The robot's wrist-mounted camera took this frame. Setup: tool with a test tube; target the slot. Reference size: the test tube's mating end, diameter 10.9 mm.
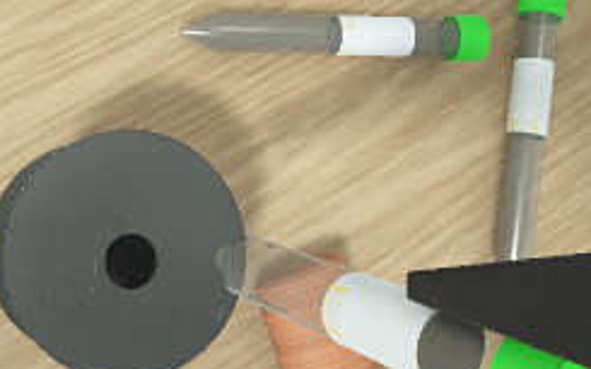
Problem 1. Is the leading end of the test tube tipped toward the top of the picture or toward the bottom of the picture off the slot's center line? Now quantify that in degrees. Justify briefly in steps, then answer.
Leading end at [222, 255]
50 mm back along its center line: [378, 318]
If it were straight, that would be at [337, 269]
The difference has a component of 43.1 px toward the bottom of the picture
At about 7.18 px/mm, that's 43.1 / 7.18 = 6.0 mm
Its rear end leans asin(6.0 / 50) = 7° that way, so its leading end points toward the top of the picture
Answer: up, 7 deg
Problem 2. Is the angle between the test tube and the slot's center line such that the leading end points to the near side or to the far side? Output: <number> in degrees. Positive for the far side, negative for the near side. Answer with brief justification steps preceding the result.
If it were straight, the test tube would be seen about 19° from end-on
It's seen about 29° from end-on
Its rear end leans 29 - 19 = 10° to the far side, so its leading end points to the near side
Answer: -10
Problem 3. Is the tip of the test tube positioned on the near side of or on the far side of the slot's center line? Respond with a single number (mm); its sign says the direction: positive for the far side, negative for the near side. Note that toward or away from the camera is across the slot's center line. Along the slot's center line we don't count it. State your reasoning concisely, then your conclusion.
Leading end at [222, 255], slot at [131, 261]
Gap along the axis ≈ 27.1 mm
Pushed straight in, it lands at [181, 251]
Its miss has a component of 47.8 px to the far side
Scale that way ≈ 4.48 px/mm
Offset = 47.8 / 4.48 = 10.7 mm
Answer: 10.7
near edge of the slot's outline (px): [105, 257]
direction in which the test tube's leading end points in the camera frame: [-0.40, 0.00, 0.92]
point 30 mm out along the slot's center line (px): [170, 268]
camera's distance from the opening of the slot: 21.1 cm
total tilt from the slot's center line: 11 deg
